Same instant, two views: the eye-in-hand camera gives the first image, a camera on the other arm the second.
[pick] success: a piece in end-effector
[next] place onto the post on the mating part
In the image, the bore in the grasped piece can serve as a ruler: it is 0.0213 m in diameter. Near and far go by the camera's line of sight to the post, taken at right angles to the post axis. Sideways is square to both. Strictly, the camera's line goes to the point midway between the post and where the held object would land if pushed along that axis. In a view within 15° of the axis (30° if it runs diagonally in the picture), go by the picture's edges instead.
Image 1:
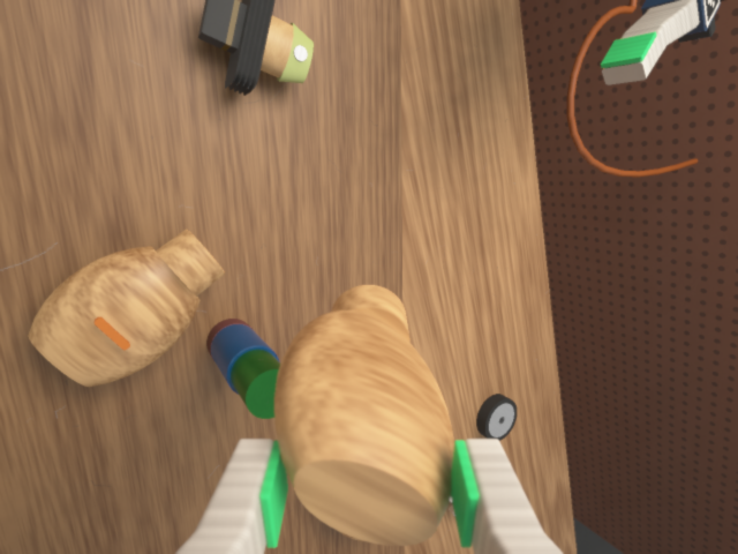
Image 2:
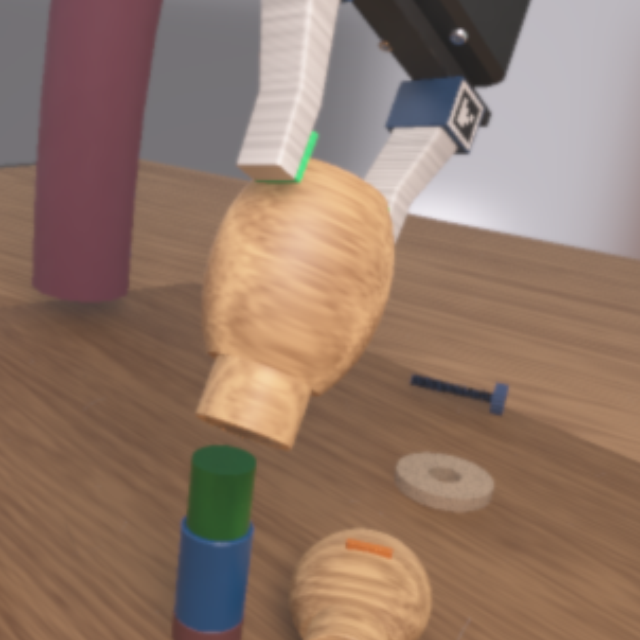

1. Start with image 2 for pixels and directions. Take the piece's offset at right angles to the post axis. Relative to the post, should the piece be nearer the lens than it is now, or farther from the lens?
Farther
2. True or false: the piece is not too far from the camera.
True
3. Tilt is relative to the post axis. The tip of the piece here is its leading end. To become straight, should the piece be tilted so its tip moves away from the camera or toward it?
It should be tilted so its tip moves away from the camera.
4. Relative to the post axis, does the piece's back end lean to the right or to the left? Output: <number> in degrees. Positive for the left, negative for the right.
-14
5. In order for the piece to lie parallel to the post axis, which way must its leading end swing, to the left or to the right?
Right
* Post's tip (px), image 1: (272, 394)
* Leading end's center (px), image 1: (368, 318)
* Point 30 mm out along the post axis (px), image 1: (300, 431)
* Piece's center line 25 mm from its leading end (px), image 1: (368, 360)
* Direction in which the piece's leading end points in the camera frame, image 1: [0.00, -0.41, 0.91]
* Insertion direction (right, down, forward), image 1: [-0.52, -0.19, 0.83]
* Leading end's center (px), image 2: (242, 432)
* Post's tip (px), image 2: (224, 459)
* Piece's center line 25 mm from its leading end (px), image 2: (274, 344)
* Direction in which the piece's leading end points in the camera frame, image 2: [-0.34, 0.93, -0.16]
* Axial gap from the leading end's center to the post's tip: 31 mm
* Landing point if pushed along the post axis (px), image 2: (231, 534)
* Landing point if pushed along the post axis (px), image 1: (330, 298)
